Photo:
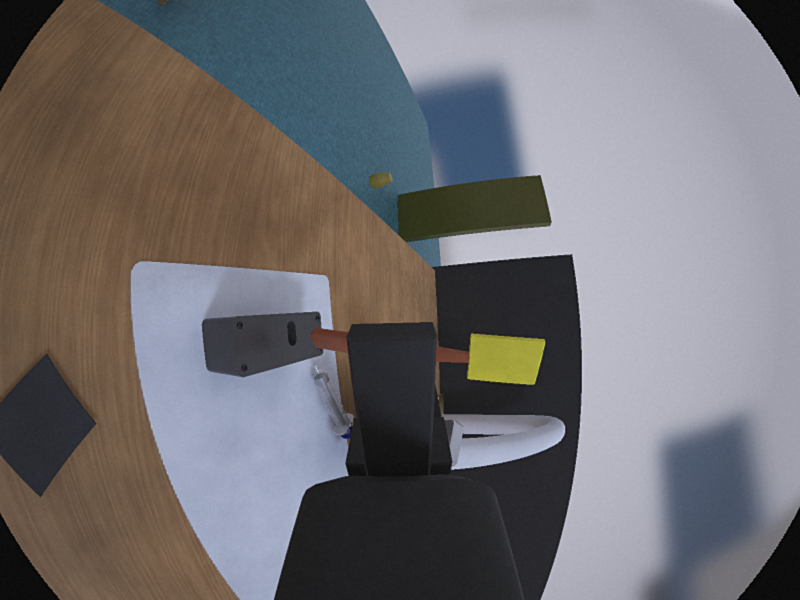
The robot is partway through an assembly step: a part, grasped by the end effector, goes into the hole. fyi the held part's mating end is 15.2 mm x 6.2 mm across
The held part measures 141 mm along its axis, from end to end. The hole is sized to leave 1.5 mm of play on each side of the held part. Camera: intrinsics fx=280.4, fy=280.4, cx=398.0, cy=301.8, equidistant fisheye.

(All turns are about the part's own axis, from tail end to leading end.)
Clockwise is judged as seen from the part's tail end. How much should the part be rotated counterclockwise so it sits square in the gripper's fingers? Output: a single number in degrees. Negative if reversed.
-9.6
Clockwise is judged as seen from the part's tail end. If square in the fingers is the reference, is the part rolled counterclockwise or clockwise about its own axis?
counterclockwise
